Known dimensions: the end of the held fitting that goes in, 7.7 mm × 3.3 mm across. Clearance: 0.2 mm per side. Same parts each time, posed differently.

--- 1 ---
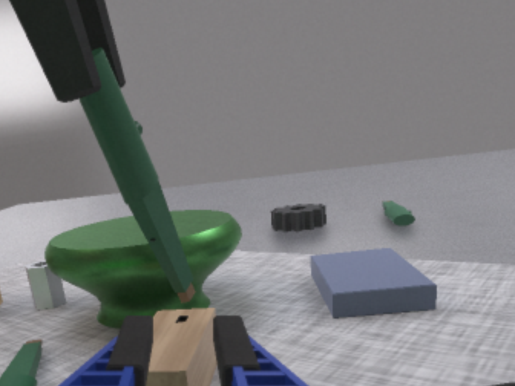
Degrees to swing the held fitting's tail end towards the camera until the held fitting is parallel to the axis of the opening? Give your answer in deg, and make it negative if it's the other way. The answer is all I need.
-18.1
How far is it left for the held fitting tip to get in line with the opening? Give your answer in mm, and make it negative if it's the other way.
3.7
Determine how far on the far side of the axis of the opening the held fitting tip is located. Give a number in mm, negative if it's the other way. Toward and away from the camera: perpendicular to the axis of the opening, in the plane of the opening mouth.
-3.8
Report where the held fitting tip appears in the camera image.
[189, 296]
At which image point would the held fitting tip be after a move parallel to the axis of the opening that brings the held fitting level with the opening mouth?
[192, 320]
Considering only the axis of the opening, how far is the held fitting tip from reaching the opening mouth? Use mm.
10.0 mm

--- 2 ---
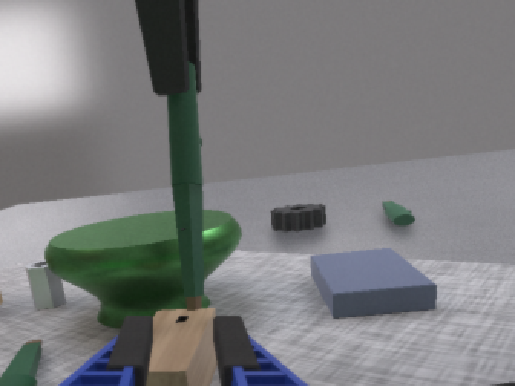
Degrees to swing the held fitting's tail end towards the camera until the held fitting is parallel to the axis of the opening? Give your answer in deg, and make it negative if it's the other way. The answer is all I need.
11.5
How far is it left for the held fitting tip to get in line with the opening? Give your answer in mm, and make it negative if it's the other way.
5.4
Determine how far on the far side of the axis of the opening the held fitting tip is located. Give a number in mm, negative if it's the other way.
-4.2
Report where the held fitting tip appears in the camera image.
[195, 309]
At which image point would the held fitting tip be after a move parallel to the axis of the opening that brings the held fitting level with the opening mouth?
[196, 320]
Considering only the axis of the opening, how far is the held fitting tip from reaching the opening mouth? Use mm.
4.6 mm

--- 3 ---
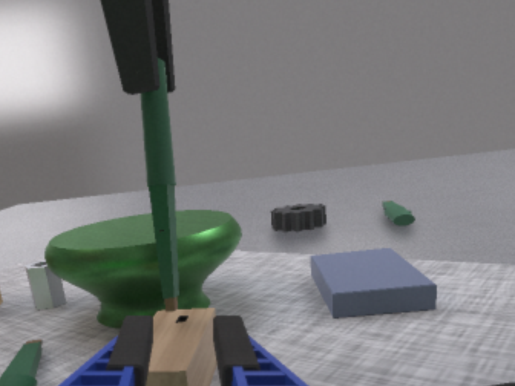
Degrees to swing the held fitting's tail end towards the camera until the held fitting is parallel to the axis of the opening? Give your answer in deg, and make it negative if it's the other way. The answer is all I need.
8.4
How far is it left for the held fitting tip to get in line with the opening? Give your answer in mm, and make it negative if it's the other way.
-3.4
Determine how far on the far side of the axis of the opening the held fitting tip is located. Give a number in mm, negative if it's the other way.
-3.5
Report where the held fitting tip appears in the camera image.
[172, 310]
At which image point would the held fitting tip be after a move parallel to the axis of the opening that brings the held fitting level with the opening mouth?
[174, 323]
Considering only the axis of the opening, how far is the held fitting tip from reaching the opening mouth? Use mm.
5.4 mm

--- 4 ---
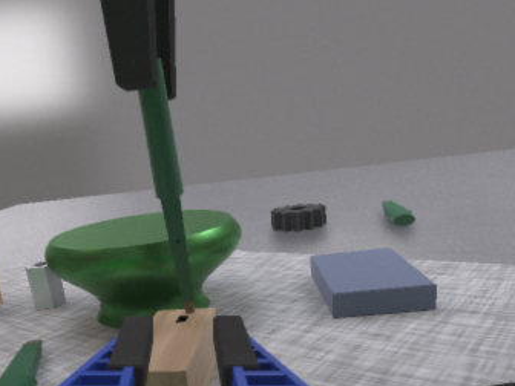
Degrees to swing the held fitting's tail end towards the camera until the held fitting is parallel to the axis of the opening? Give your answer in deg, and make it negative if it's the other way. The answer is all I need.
-8.1
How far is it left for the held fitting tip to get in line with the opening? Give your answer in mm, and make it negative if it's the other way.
3.5
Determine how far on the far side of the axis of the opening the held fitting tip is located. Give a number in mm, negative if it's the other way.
-0.7
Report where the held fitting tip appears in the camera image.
[190, 309]
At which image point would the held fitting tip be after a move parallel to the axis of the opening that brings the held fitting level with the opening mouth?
[191, 318]
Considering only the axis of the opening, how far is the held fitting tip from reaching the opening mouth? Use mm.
3.6 mm

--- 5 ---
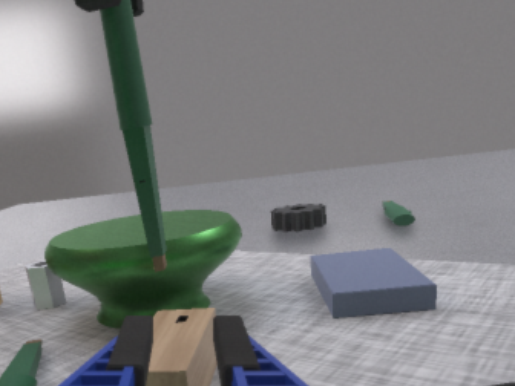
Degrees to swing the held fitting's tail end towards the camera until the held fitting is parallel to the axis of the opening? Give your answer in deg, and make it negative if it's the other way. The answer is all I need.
-1.3
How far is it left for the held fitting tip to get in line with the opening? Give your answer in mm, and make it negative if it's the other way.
-5.2
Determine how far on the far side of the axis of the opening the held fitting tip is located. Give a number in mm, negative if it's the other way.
-16.3
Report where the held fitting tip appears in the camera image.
[161, 268]
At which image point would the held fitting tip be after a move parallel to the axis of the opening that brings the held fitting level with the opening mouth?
[170, 335]
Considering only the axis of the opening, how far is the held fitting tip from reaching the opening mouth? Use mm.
25.3 mm

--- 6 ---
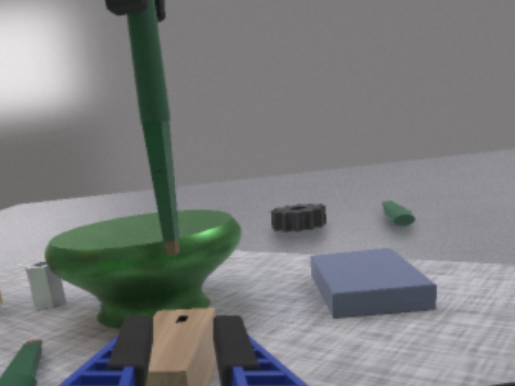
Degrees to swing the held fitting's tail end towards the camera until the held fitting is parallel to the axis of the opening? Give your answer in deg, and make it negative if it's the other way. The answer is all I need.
0.0
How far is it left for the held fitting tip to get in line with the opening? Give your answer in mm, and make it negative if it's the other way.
0.0
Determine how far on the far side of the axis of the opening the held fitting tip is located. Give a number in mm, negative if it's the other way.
0.0
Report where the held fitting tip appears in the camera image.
[173, 253]
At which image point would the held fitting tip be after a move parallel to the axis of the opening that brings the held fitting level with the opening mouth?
[182, 318]
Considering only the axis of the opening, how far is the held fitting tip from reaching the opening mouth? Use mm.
26.4 mm

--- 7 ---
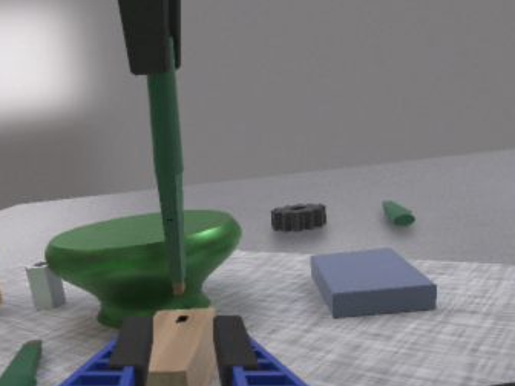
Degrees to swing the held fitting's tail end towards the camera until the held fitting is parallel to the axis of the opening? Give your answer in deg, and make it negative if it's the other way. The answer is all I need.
-6.9
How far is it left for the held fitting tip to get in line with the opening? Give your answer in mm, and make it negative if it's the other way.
0.3
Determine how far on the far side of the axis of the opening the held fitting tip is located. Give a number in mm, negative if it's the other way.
4.6
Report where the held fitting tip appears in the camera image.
[179, 291]
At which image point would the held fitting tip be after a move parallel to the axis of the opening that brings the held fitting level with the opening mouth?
[182, 315]
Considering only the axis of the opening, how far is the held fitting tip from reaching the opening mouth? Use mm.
10.0 mm

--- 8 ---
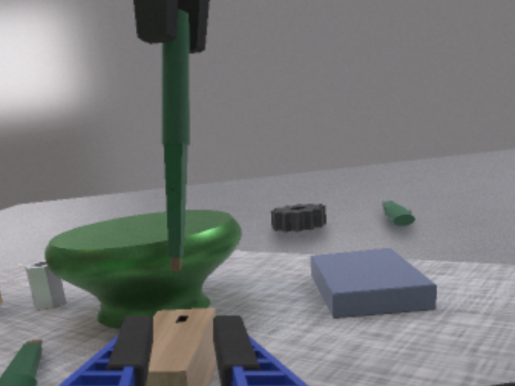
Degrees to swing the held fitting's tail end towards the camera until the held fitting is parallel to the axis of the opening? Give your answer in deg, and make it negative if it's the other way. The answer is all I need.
3.0
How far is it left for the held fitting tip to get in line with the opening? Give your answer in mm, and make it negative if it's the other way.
0.3
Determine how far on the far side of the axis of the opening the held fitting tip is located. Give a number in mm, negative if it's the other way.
5.7
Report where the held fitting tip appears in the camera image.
[176, 269]
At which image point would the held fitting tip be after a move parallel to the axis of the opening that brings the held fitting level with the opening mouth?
[182, 314]
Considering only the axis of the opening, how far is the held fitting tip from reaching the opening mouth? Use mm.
18.7 mm
